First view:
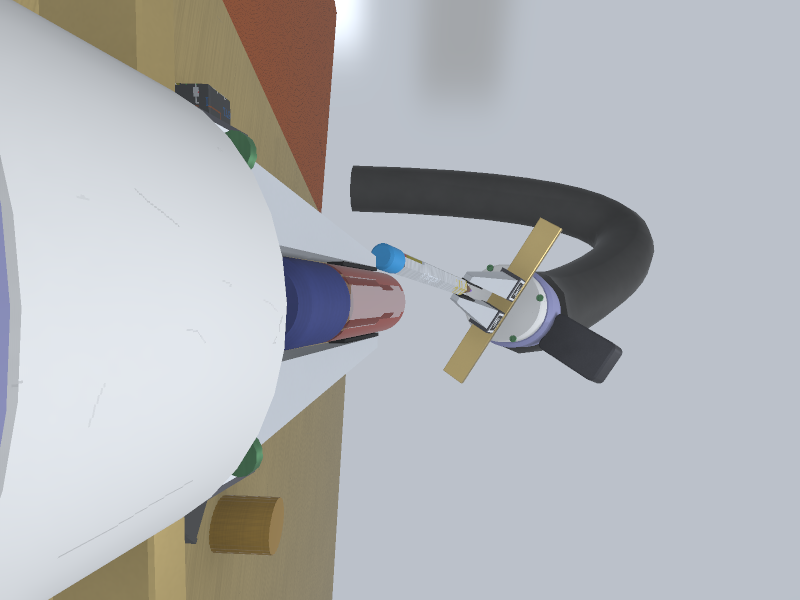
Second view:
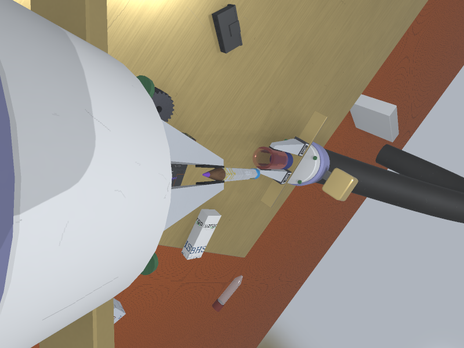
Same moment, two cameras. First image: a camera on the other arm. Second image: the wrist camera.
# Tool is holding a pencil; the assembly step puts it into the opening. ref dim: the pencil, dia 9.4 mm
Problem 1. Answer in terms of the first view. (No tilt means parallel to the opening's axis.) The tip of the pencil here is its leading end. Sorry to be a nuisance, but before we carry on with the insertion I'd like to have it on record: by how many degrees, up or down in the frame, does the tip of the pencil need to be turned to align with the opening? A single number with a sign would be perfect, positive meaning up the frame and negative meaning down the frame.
-4°
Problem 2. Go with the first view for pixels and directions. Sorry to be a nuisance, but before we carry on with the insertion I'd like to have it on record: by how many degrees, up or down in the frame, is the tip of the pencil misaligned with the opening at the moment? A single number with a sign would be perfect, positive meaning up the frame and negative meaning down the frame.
+4°
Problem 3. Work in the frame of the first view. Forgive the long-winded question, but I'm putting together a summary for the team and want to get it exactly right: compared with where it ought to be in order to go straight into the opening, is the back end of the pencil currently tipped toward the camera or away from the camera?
Toward
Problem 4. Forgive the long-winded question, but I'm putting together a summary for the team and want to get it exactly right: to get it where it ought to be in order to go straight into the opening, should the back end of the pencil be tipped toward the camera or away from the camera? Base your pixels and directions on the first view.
Away
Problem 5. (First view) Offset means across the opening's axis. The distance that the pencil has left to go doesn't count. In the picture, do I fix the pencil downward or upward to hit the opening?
Fix it downward in the picture.
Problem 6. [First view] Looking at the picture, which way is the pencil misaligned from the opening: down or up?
Up
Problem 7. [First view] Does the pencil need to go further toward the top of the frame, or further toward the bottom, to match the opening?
Further toward the bottom
